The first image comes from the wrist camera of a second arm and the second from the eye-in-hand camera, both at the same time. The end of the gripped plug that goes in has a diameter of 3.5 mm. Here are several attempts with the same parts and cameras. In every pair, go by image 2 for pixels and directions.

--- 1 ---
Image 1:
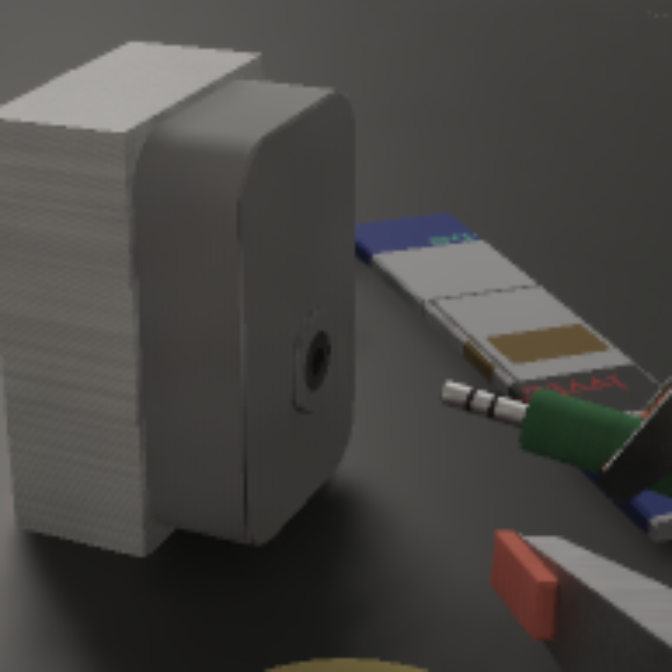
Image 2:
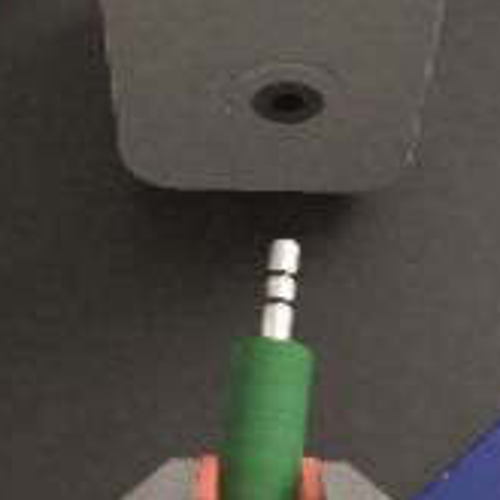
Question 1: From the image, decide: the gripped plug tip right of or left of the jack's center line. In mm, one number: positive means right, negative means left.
0
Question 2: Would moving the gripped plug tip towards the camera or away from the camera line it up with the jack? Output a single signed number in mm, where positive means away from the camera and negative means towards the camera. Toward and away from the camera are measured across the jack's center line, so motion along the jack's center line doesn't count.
-1
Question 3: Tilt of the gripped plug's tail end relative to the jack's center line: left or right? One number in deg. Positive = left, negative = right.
5
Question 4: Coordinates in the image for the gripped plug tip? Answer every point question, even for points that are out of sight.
(285, 243)
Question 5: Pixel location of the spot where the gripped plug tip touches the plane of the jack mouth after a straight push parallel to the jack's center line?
(286, 107)
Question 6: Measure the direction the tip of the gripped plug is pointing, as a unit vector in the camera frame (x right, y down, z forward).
[0.10, -0.95, 0.29]

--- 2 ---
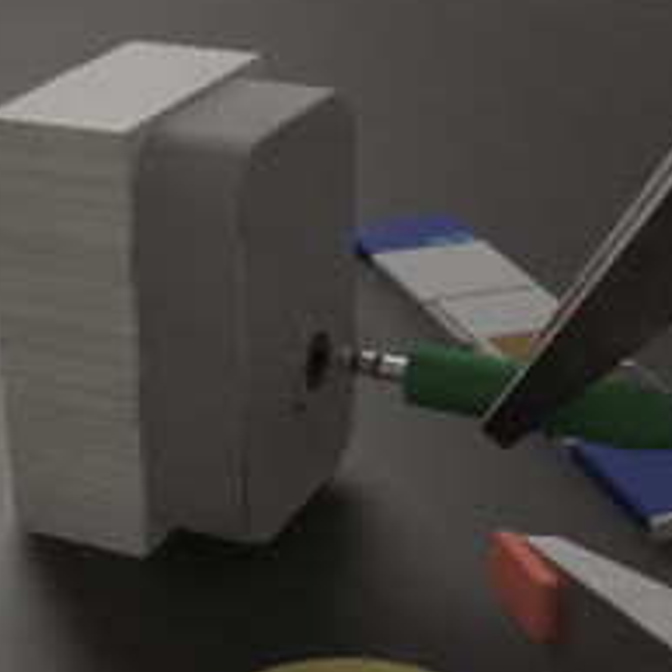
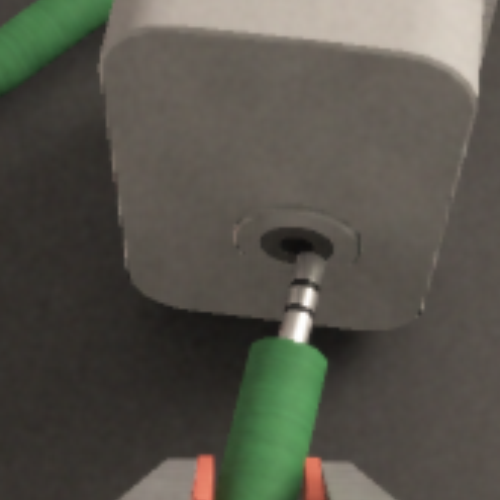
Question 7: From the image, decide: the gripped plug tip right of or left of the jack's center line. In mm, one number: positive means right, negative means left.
2
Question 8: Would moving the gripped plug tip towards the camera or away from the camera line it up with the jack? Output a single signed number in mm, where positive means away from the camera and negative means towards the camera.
0
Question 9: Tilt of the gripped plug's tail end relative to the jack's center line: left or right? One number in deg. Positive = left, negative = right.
5
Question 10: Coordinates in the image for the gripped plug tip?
(312, 257)
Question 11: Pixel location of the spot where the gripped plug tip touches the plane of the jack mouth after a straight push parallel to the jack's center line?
(313, 247)
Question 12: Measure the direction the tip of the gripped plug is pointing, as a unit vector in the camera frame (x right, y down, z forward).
[0.20, -0.90, 0.38]

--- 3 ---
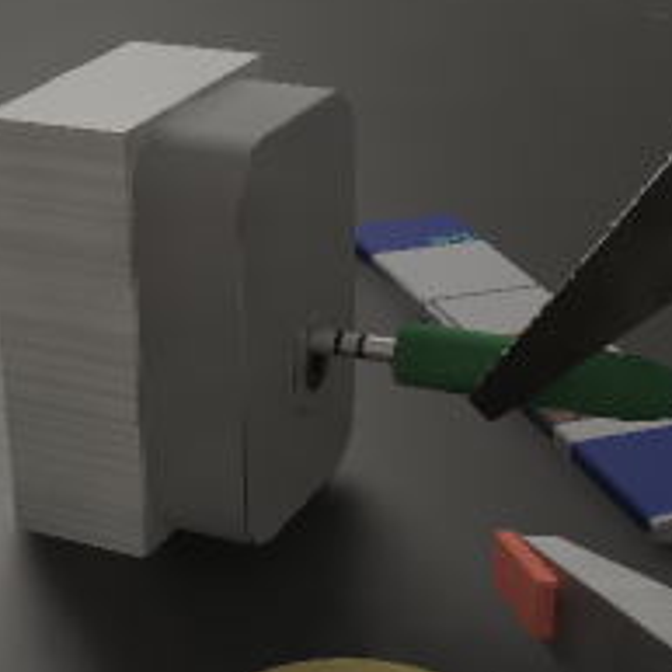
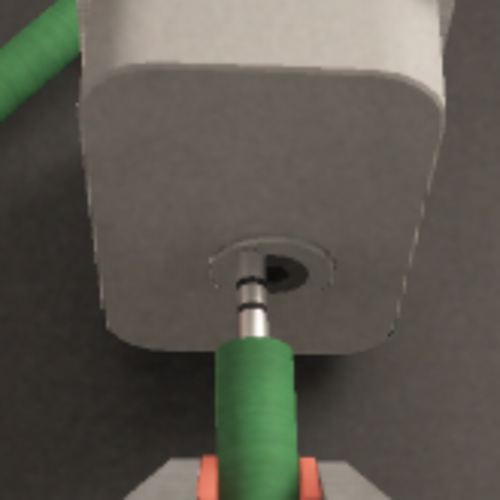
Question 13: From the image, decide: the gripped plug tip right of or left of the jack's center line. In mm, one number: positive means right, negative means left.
-3
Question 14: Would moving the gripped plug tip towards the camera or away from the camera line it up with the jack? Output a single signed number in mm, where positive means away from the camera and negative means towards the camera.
5
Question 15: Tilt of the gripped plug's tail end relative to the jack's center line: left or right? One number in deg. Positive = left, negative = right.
-3
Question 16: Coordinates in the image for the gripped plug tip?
(250, 254)
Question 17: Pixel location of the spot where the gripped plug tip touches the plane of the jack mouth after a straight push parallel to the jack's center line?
(250, 253)
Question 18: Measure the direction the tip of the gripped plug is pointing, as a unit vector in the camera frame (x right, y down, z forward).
[-0.05, -0.91, 0.40]

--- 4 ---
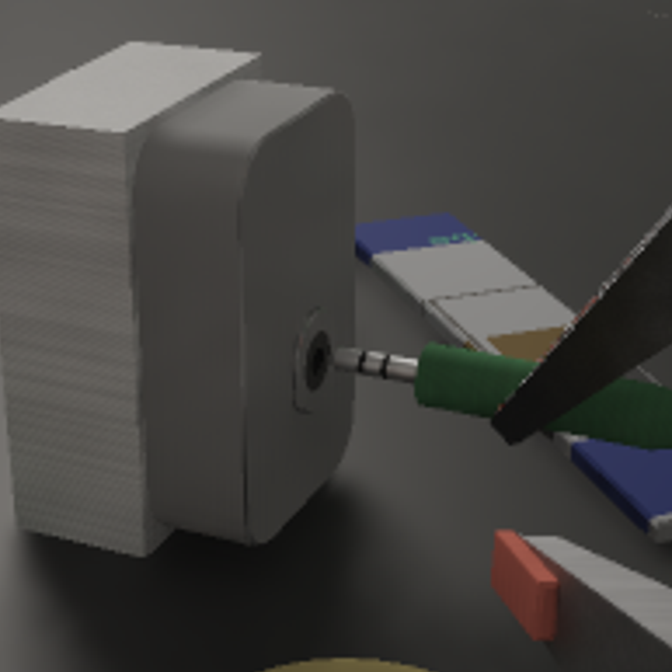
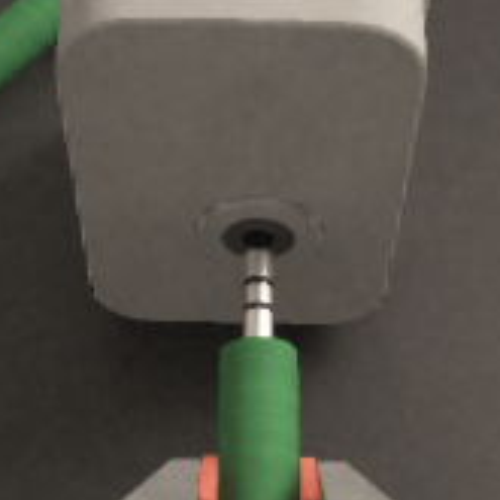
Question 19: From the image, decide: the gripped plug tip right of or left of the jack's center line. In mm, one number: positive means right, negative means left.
0
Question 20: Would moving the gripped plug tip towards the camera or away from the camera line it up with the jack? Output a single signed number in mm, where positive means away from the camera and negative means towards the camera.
1
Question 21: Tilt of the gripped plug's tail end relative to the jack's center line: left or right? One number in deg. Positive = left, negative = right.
-1
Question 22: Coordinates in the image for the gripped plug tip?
(258, 253)
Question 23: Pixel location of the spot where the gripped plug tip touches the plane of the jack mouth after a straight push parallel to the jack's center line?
(258, 233)
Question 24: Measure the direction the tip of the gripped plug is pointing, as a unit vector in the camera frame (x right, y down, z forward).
[-0.01, -0.92, 0.39]

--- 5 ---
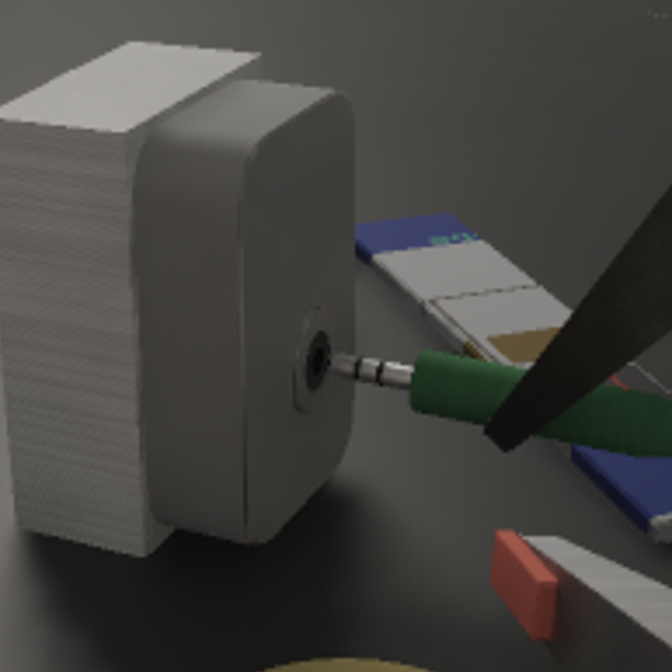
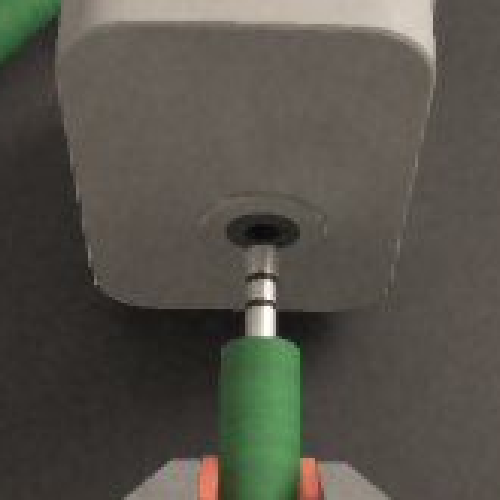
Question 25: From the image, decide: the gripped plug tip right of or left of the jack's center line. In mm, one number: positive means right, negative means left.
0
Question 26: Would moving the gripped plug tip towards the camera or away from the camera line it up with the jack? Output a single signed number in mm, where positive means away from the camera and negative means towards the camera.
0
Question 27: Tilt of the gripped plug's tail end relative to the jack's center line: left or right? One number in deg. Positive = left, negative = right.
0
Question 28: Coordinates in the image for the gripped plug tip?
(262, 248)
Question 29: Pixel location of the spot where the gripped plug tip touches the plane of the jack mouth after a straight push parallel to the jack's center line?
(262, 232)
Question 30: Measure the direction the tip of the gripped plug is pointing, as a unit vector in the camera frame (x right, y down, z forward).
[0.00, -0.94, 0.34]

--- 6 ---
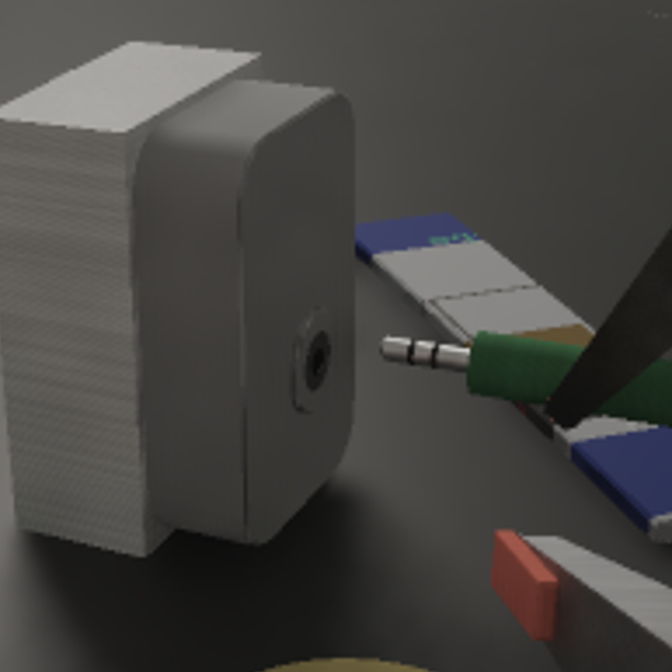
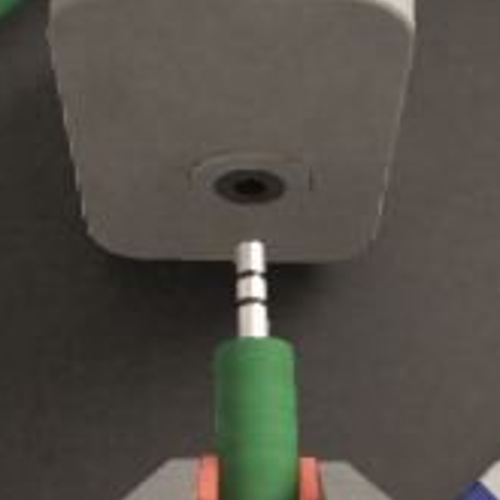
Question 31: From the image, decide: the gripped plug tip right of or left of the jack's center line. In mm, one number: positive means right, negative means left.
0
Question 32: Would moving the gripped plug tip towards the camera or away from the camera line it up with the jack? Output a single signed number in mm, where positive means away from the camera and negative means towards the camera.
4
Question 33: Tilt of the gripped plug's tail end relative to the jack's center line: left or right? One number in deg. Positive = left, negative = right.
-3
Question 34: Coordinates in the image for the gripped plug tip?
(249, 245)
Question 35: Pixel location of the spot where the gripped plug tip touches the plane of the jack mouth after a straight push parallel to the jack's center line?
(251, 171)
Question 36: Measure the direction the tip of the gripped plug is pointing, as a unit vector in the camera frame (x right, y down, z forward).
[-0.05, -0.95, 0.31]
